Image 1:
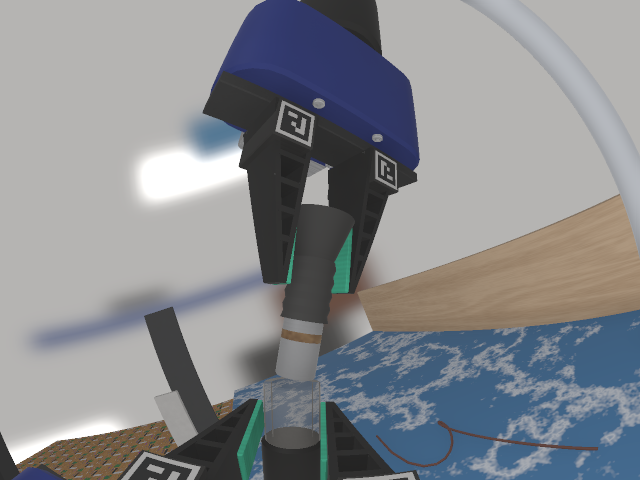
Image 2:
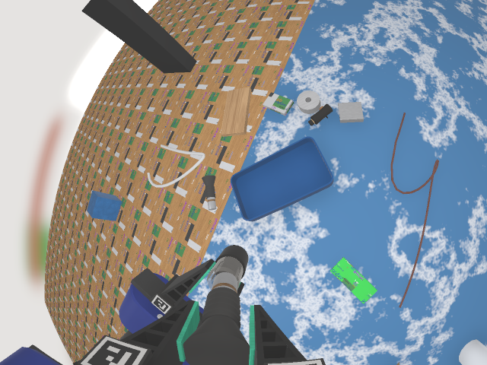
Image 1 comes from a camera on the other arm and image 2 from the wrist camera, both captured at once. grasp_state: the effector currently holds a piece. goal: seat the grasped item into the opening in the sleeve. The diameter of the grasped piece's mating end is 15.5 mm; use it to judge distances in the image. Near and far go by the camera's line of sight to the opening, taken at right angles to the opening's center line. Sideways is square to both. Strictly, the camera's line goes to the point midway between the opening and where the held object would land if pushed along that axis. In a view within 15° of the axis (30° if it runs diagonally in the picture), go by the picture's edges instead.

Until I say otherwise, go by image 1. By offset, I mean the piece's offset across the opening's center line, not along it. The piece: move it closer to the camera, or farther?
Closer

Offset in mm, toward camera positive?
-2 mm

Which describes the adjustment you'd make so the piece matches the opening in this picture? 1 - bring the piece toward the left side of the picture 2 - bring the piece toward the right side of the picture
1

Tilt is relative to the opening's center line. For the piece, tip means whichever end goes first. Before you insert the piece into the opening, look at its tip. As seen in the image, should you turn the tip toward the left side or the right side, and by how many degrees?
The right side, 9.0 degrees
